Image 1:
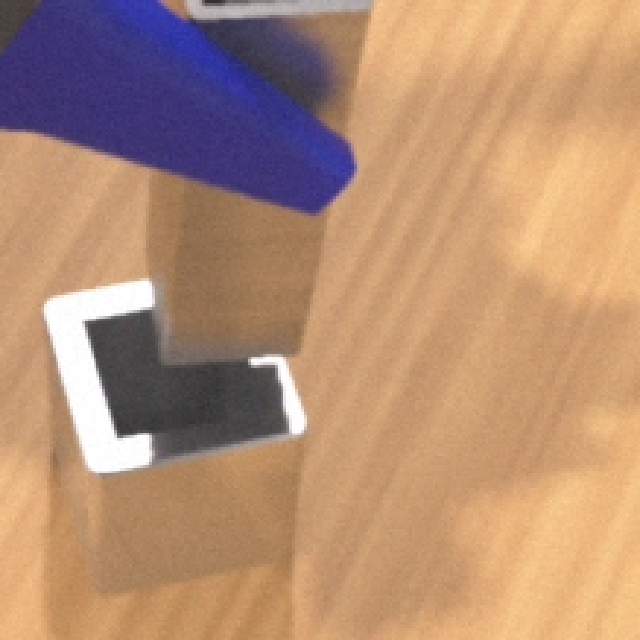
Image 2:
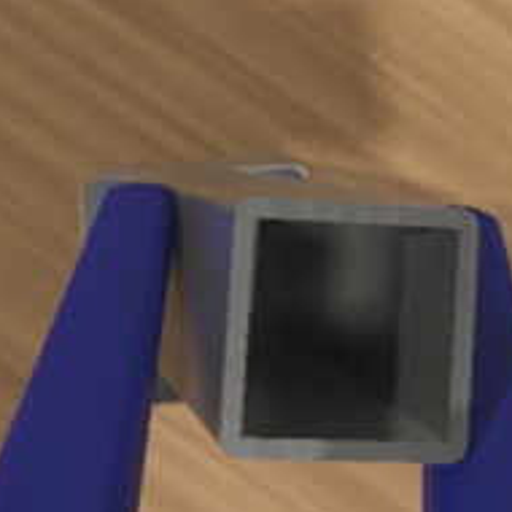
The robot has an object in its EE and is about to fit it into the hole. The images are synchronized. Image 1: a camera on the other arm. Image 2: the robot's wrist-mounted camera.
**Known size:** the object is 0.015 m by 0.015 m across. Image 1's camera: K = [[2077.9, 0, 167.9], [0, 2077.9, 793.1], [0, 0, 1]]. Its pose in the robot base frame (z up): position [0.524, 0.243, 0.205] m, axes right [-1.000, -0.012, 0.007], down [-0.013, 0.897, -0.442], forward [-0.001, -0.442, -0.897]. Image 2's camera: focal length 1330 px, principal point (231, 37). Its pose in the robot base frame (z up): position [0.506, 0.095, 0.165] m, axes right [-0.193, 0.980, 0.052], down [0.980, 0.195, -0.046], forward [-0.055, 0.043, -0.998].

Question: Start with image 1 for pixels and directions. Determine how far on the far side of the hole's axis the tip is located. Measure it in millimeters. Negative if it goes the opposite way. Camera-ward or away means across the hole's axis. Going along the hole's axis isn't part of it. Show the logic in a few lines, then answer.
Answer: Tip at (222, 297), hole at (172, 364)
Gap along the axis ≈ 8.9 mm
Pushed straight in, it lands at (220, 351)
Its miss has a component of 14.7 px to the far side
Scale that way ≈ 7.44 px/mm
Offset = 14.7 / 7.44 = 2.0 mm
Final answer: 2.0
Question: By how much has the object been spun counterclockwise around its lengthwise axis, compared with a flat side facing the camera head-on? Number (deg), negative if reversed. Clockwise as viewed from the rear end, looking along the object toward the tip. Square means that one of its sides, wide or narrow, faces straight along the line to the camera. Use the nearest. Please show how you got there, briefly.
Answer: Across its tip, its midline runs from (151, 302) to (293, 292)
Square to the camera, that would run from (151, 288) to (293, 307)
So it's rolled about 13° counterclockwise
Final answer: 13
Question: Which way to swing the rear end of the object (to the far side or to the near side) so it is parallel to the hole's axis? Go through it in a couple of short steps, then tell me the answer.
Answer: Tip at (222, 297)
30 mm back along its center line: (246, 120)
If it were straight, that would be at (232, 82)
The difference has a component of 34.6 px to the near side
At about 8.22 px/mm, that's 34.6 / 8.22 = 4.2 mm
Its rear end leans asin(4.2 / 30) = 8° that way, so its tip points to the far side
Final answer: Far side
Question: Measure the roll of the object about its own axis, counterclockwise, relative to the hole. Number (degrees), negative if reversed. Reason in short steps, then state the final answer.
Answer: Across its tip, its midline runs from (151, 302) to (293, 292)
Matched to the hole, that would run from (153, 311) to (291, 284)
So it's rolled about 8° clockwise
Final answer: -8
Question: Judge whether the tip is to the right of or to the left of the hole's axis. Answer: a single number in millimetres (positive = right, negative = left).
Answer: 5.1
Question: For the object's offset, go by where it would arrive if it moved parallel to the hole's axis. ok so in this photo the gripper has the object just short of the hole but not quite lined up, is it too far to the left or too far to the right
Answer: too far to the right
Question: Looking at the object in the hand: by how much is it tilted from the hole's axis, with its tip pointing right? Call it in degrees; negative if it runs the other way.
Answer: -3
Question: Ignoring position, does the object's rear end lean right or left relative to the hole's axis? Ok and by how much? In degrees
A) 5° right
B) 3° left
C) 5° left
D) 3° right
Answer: D
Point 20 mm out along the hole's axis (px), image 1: (174, 238)
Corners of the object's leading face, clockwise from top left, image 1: (144, 240), (284, 230), (302, 355), (159, 366)
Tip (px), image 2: (194, 244)
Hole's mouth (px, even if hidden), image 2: (200, 287)
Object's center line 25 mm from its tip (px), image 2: (248, 274)
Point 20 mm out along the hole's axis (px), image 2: (207, 318)
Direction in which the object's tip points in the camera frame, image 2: [-0.20, 0.06, 0.98]
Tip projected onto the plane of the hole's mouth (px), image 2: (192, 235)
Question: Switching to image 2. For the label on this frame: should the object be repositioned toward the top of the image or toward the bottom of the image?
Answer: Bottom
